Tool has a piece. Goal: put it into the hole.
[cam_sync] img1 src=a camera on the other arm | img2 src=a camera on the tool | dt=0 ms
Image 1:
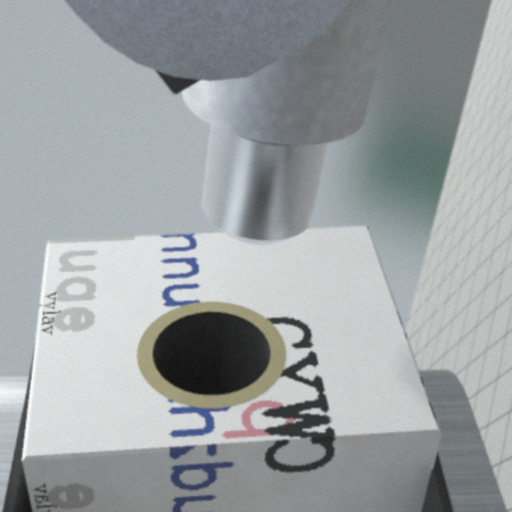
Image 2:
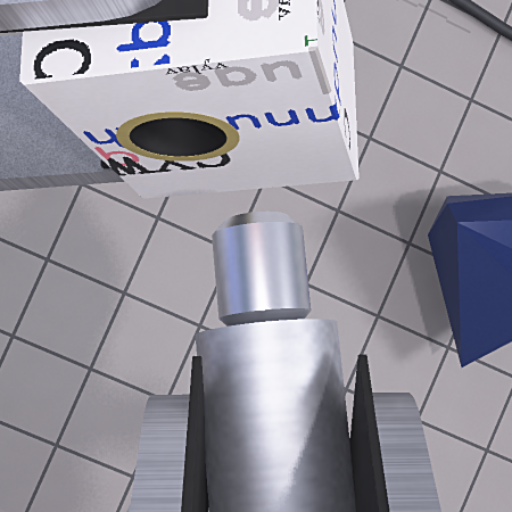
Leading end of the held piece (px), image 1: (254, 223)
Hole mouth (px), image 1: (211, 351)
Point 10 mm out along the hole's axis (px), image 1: (211, 277)
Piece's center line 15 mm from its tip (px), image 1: (275, 91)
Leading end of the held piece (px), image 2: (256, 219)
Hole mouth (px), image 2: (178, 137)
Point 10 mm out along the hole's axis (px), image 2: (177, 213)
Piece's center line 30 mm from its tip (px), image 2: (278, 460)
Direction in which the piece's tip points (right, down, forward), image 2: [-0.09, -0.98, 0.16]
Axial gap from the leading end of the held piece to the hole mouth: 9.8 mm
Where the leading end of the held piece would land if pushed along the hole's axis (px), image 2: (255, 147)
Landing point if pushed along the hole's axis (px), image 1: (252, 293)
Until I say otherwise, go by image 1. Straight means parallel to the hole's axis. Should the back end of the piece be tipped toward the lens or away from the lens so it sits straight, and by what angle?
Toward the lens, 3.9°
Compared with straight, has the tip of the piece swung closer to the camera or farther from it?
closer
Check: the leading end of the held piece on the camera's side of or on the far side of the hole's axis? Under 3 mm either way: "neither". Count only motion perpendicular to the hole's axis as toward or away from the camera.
Far side
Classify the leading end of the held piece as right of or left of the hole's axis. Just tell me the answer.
Right
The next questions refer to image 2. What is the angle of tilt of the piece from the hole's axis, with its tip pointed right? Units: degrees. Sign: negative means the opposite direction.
-4.7
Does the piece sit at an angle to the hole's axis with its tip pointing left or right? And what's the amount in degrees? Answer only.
Left, 4.7°
